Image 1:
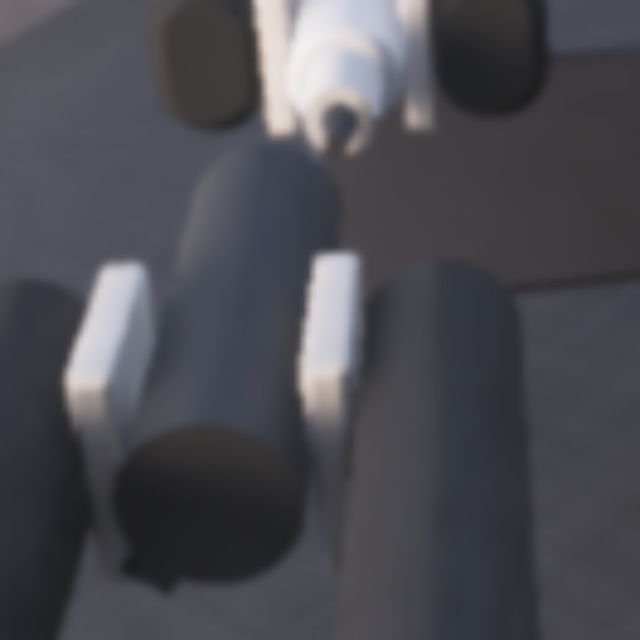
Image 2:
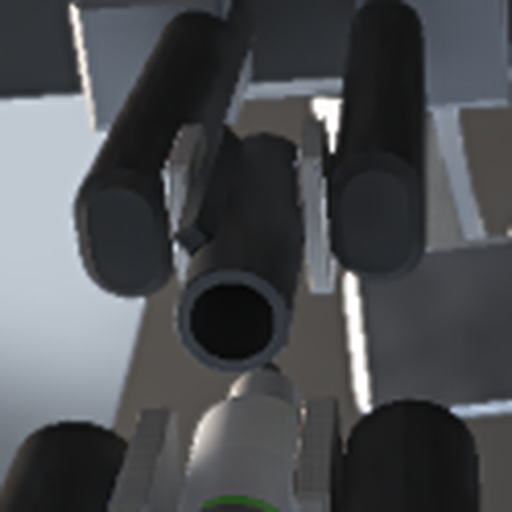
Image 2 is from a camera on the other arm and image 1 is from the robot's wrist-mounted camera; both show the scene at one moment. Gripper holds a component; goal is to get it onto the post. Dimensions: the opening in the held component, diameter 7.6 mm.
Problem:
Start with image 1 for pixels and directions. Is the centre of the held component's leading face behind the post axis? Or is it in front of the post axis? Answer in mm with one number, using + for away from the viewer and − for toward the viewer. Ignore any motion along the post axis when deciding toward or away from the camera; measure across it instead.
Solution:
1.1
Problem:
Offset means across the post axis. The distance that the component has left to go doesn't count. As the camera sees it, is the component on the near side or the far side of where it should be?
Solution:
the far side
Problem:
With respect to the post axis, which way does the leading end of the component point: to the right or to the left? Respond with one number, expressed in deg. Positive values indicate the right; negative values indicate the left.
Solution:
0
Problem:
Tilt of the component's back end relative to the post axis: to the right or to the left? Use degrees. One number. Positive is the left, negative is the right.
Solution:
0
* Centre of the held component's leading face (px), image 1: (269, 209)
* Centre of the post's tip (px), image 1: (336, 145)
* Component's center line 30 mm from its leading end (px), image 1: (224, 430)
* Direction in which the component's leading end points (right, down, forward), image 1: [0.00, -0.47, 0.88]
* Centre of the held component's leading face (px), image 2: (232, 322)
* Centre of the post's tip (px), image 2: (269, 372)
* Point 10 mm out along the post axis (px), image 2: (278, 323)
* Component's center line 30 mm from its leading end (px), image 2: (259, 204)
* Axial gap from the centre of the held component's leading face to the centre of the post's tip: 10.6 mm
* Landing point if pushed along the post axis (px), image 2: (219, 374)
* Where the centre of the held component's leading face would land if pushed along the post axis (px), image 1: (281, 149)
